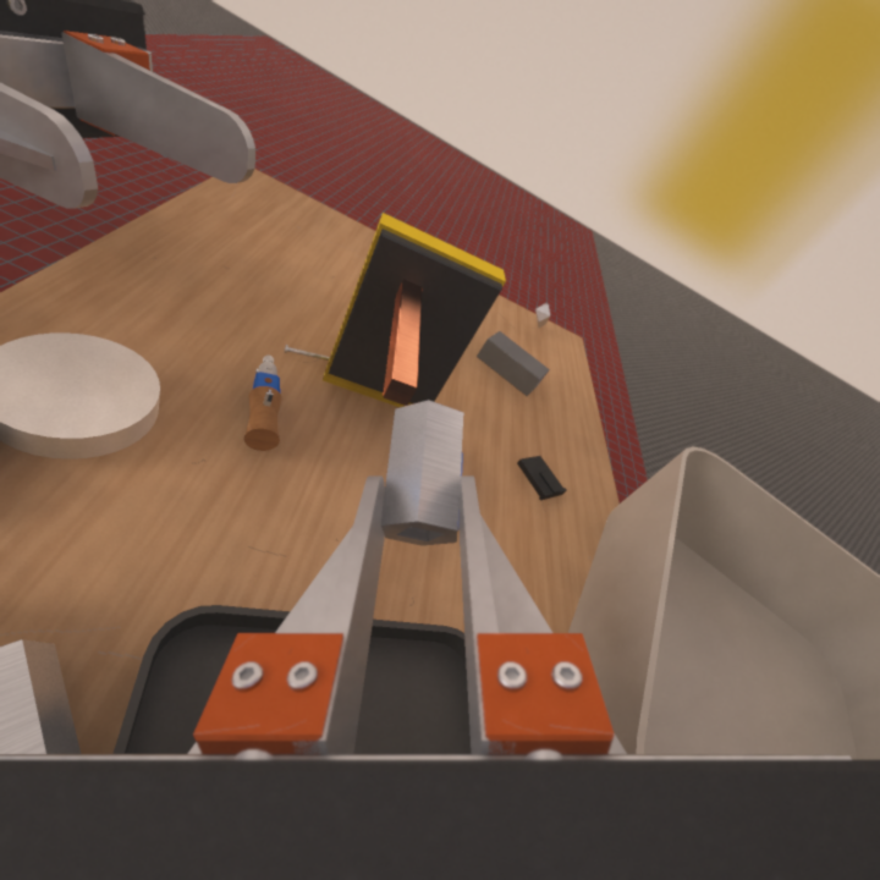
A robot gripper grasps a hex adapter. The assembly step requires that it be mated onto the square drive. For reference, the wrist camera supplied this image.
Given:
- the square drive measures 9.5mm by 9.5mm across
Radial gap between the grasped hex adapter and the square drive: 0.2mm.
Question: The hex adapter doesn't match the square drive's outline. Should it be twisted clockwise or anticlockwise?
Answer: anticlockwise
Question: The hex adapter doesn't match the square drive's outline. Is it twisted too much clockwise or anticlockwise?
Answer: clockwise
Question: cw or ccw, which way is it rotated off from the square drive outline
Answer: cw
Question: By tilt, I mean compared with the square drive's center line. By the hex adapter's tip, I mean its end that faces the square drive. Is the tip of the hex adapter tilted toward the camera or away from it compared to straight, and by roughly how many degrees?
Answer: Toward the camera, 18°
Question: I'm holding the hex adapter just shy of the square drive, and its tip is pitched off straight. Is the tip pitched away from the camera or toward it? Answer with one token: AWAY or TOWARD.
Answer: TOWARD
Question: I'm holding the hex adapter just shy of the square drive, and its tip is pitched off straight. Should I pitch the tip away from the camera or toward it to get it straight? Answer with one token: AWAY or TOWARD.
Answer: AWAY
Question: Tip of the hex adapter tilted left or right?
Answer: Right
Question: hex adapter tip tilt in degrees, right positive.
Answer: 2
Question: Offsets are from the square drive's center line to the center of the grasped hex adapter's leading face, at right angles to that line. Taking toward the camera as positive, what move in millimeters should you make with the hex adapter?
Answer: -9.7 mm
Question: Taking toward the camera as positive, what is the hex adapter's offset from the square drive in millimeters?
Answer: 9.7 mm
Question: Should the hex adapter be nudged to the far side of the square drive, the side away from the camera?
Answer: Yes
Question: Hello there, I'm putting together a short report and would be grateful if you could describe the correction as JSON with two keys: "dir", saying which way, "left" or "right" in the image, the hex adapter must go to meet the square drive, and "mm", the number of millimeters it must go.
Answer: {"dir": "left", "mm": 10.3}
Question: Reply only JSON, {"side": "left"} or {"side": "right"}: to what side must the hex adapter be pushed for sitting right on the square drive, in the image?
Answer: {"side": "left"}
